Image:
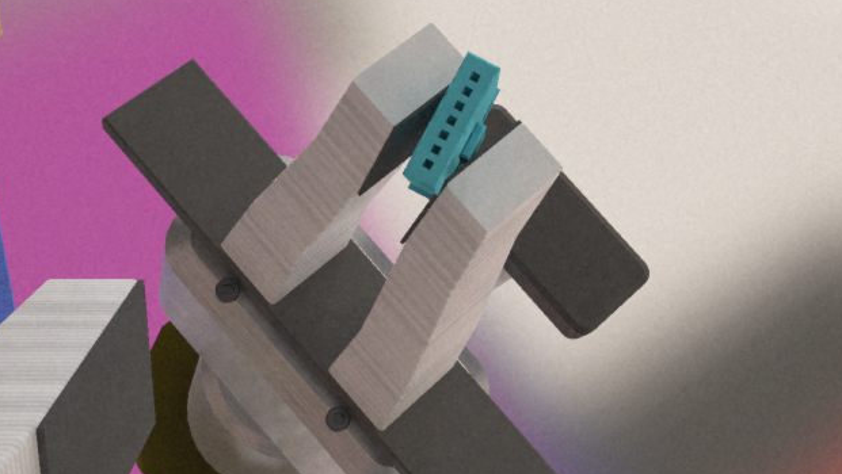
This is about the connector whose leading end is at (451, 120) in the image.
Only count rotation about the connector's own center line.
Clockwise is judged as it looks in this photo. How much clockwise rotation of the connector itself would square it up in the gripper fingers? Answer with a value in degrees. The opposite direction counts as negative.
20
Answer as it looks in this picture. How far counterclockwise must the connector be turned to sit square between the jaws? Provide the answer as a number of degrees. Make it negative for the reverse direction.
-20
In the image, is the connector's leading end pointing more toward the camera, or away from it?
toward
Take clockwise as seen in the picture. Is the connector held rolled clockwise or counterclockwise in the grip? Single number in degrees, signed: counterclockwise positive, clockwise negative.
20
